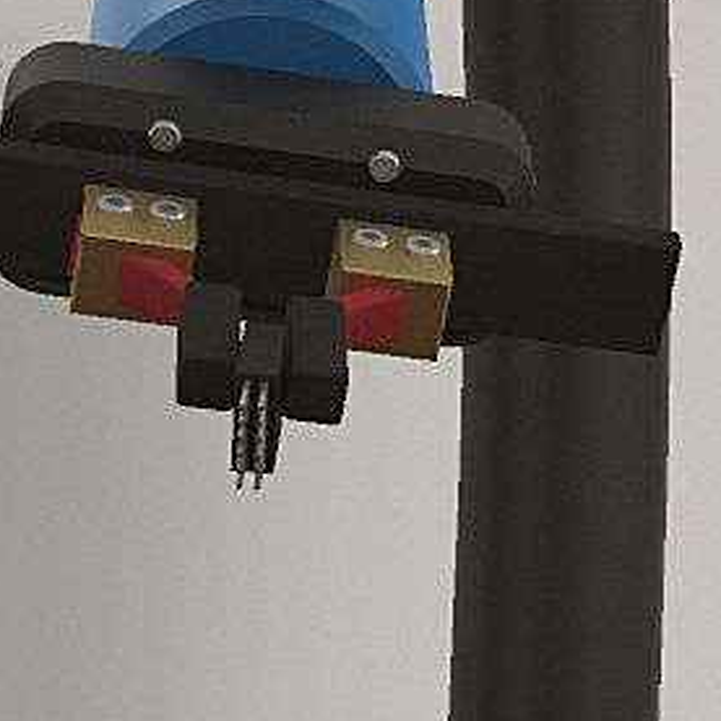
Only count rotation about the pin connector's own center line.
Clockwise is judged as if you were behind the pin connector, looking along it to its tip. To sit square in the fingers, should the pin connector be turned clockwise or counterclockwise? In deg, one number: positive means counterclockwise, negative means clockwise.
6
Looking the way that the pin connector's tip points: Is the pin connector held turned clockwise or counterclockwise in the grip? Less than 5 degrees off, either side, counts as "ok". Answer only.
clockwise
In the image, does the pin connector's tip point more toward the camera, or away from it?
toward
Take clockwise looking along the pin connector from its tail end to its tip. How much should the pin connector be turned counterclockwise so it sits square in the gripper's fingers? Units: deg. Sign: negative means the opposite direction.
6
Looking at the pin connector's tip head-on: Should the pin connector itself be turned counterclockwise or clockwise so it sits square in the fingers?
clockwise
